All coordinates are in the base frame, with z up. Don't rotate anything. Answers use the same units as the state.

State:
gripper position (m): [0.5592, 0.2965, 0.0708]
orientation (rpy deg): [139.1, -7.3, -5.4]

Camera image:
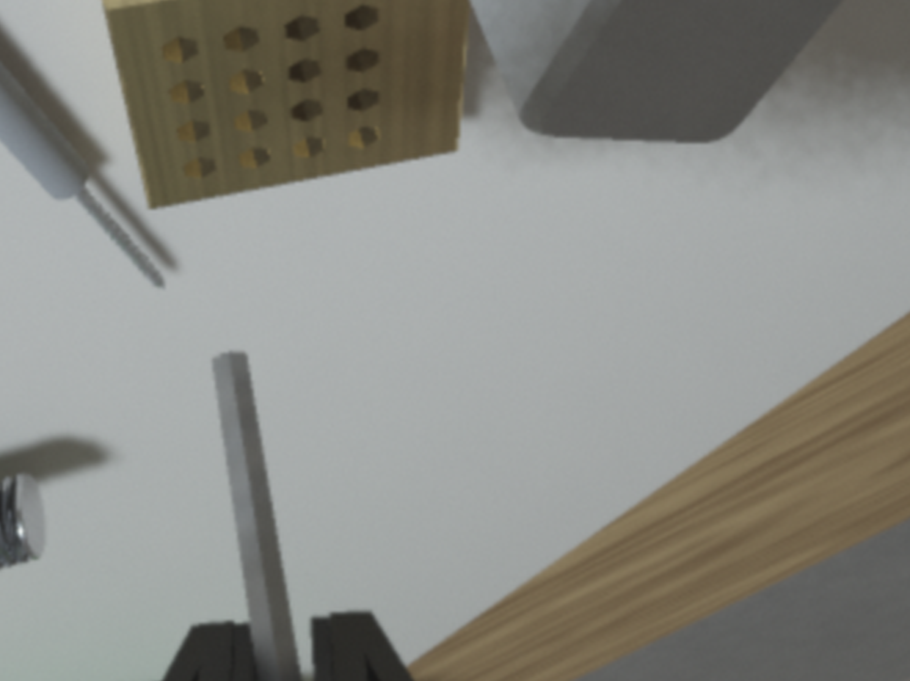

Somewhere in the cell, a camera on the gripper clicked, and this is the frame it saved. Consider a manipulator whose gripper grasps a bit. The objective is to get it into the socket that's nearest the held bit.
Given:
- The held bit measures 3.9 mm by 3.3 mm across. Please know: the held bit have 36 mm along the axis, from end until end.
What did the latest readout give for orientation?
[139.1, -7.3, -5.4]
